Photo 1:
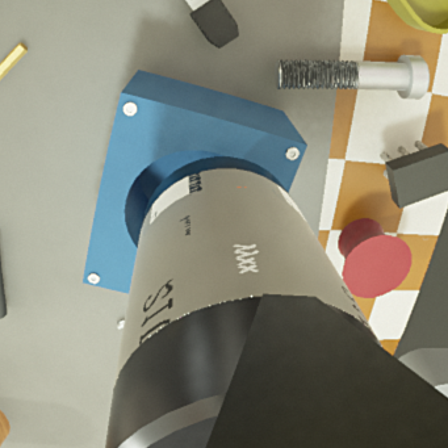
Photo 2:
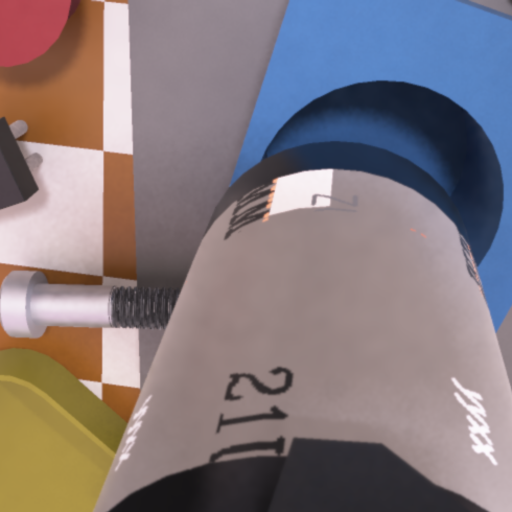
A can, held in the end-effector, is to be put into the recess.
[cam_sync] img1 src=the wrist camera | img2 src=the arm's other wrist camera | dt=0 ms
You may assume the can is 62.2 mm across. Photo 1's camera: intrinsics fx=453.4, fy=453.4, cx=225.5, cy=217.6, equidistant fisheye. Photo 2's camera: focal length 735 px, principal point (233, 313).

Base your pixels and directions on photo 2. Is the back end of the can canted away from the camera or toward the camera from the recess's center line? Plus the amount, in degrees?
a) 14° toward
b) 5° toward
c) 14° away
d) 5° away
d
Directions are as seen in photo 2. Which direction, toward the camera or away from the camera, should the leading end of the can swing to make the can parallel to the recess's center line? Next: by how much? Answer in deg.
away, 5°
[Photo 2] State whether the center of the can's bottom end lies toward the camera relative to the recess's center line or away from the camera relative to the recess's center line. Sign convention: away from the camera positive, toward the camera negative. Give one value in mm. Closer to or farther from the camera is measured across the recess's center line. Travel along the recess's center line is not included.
4.7
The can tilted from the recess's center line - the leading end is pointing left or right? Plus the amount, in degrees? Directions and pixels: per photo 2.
right, 2°
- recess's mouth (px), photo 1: (194, 216)
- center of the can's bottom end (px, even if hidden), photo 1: (219, 229)
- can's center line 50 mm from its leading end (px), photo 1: (232, 295)
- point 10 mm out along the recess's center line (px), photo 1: (194, 227)
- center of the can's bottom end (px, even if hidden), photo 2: (332, 265)
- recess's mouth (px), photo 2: (374, 208)
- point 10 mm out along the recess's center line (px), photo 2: (376, 221)
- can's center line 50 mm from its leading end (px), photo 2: (324, 396)
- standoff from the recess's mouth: 23.8 mm
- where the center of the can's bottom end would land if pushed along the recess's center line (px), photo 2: (332, 229)
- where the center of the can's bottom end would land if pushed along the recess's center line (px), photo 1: (217, 203)
